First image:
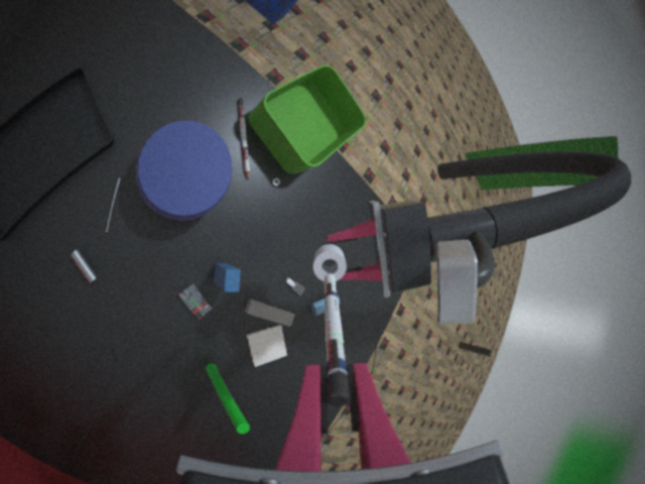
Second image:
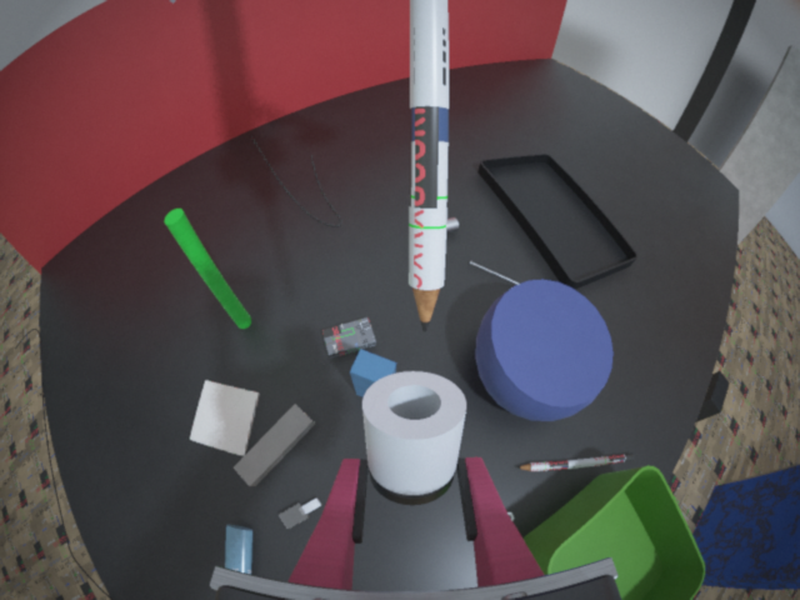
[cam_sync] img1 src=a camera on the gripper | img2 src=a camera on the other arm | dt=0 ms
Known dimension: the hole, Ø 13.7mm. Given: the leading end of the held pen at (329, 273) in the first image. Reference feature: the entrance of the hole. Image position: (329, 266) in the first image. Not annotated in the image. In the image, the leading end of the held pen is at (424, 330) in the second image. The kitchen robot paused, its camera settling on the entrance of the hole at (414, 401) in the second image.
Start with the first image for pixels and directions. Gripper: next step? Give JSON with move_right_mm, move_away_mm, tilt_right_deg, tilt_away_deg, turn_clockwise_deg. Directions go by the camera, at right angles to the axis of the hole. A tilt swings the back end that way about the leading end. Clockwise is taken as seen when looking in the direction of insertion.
{"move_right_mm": 1.1, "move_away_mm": 1.8, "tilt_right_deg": 0, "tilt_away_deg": 0, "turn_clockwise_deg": 0}
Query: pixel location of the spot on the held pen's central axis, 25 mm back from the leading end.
(330, 286)
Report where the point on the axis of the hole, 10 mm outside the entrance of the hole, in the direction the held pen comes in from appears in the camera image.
(330, 270)
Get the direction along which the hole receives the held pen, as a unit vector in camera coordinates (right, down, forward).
[0.00, -0.22, 0.98]
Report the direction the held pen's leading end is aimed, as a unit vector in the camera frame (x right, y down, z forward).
[0.00, -0.22, 0.98]
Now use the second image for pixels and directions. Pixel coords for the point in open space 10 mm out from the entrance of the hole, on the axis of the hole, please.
(415, 370)
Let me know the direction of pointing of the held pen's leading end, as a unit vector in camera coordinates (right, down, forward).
[0.00, 0.92, 0.40]
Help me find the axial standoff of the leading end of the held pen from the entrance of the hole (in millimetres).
20
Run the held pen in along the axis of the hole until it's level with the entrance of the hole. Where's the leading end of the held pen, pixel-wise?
(421, 399)
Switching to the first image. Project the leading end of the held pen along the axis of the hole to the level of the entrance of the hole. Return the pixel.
(328, 264)
